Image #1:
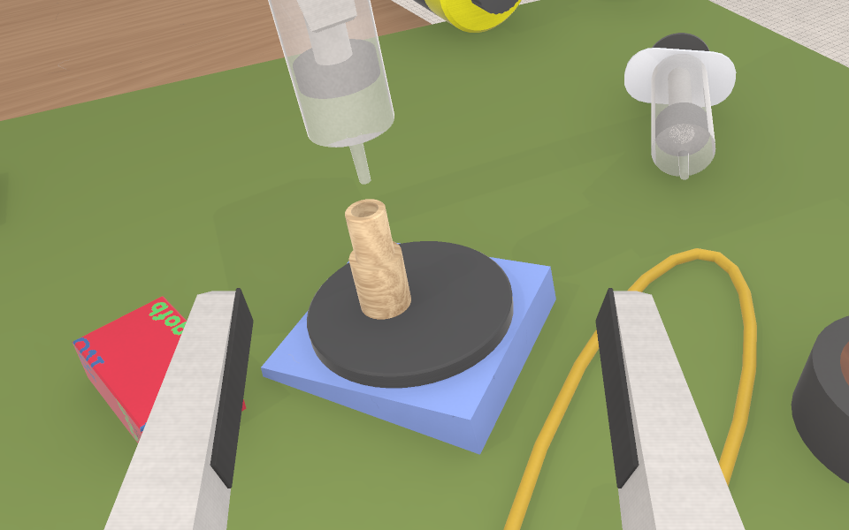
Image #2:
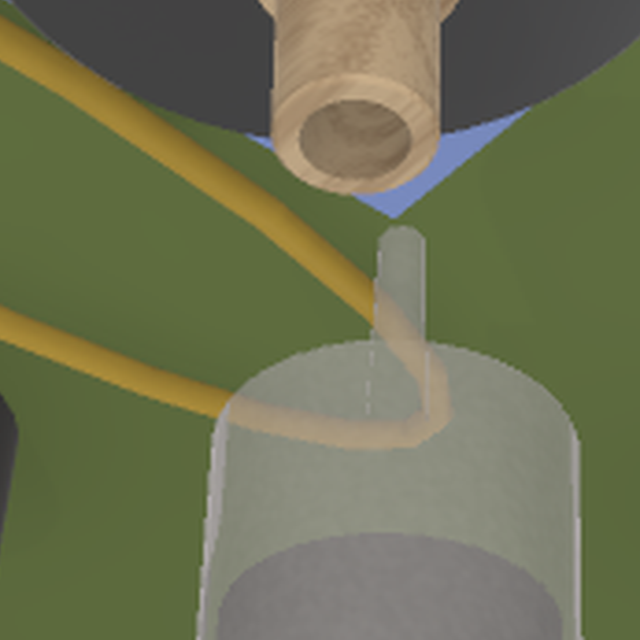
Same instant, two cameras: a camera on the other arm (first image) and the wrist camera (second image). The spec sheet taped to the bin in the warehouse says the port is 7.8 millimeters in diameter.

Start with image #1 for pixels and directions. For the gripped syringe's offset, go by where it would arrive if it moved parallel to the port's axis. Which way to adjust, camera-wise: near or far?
Near.
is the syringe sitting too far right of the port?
yes
